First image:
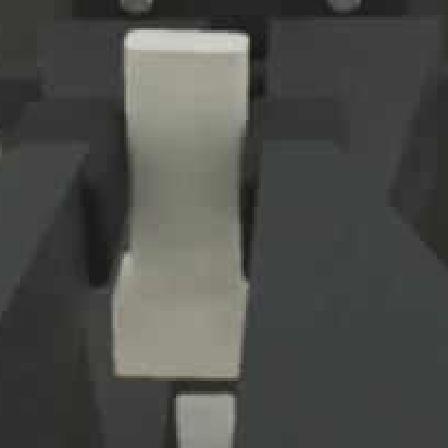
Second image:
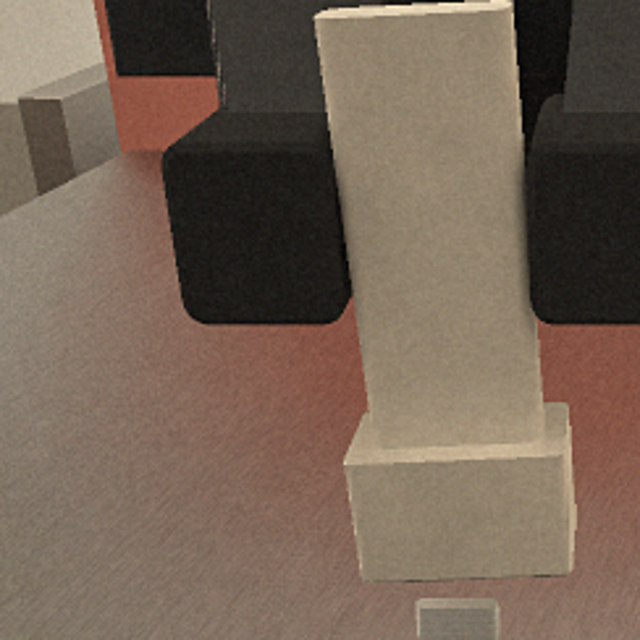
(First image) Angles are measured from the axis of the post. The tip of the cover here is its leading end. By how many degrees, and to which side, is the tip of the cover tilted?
3° to the left
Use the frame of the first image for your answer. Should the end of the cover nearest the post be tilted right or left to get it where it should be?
right
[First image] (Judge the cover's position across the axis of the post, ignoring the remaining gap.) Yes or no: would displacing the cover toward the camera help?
Yes
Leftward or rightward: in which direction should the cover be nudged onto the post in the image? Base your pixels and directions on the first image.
Rightward
